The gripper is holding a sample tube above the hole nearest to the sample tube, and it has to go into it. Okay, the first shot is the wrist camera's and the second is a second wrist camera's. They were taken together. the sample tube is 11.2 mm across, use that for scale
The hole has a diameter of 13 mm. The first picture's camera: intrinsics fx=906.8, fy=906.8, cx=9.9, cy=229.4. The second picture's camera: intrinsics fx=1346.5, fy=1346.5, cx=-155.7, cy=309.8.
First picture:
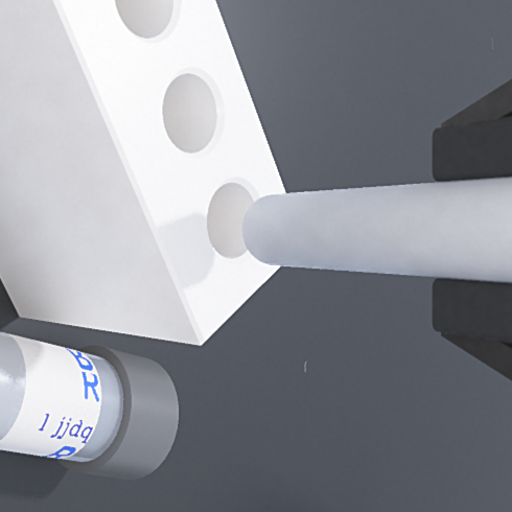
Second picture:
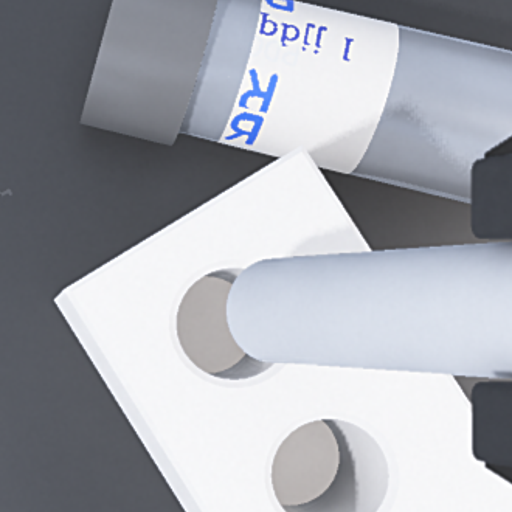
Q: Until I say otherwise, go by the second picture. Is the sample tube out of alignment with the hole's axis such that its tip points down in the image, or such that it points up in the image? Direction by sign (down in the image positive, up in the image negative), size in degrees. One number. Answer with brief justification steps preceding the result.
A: Tip at (268, 310)
30 mm back along its center line: (460, 310)
If it were straight, that would be at (331, 304)
The difference has a component of 5.7 px down in the image
At about 11.63 px/mm, that's 5.7 / 11.63 = 0.5 mm
Its back end leans asin(0.5 / 30) = 1° that way, so its tip points up in the image
Answer: -1

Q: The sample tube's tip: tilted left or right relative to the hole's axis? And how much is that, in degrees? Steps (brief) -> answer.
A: Tip at (268, 310)
30 mm back along its center line: (460, 310)
If it were straight, that would be at (331, 304)
The difference has a component of 135.8 px right
At about 12.16 px/mm, that's 135.8 / 12.16 = 11.2 mm
Its back end leans asin(11.2 / 30) = 22° that way, so its tip points left
Answer: 22 deg left

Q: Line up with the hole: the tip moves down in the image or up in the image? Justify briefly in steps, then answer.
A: Tip at (268, 310), hole at (234, 323)
Gap along the axis ≈ 8.8 mm
Pushed straight in, it lands at (254, 311)
Its miss has a component of 12.1 px up in the image
Scale that way ≈ 8.74 px/mm
Offset = 12.1 / 8.74 = 1.4 mm
Answer: Down
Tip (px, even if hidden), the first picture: (270, 229)
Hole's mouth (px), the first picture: (236, 220)
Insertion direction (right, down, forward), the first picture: [-0.59, -0.02, 0.81]
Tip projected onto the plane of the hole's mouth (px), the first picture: (227, 228)
